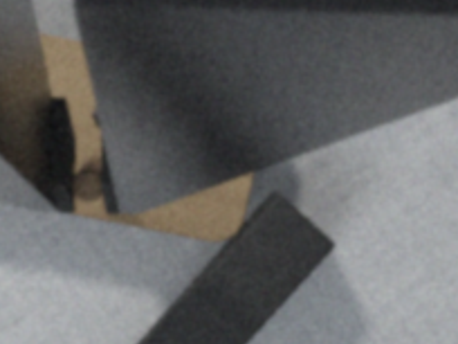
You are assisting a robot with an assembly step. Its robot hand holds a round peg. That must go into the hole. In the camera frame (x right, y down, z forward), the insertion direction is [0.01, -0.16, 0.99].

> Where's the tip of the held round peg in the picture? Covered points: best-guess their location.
[96, 168]
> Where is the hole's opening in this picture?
[107, 115]
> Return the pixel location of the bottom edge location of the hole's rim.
[107, 131]
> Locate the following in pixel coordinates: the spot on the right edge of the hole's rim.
[122, 115]
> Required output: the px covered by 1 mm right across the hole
5.3
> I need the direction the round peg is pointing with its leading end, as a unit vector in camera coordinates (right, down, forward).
[-0.06, -0.23, 0.97]
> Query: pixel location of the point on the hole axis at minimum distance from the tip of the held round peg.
[105, 115]
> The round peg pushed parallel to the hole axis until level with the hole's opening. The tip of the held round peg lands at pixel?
[98, 168]
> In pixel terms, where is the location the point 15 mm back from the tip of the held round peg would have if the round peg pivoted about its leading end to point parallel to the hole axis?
[86, 170]
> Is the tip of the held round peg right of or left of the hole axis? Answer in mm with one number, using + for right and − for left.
-2
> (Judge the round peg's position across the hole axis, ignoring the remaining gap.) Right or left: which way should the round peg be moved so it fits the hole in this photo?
right
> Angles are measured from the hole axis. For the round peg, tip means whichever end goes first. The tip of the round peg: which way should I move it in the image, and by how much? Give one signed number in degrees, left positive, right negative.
-4°
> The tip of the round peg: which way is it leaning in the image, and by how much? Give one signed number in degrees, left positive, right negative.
4°
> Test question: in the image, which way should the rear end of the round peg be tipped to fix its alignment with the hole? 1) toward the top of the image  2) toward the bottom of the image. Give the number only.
1
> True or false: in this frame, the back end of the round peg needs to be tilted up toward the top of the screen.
True
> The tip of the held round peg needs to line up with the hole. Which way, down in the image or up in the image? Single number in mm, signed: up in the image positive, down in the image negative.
10
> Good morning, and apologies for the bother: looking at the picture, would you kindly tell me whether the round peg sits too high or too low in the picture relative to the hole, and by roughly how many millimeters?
Too low, by 10 mm
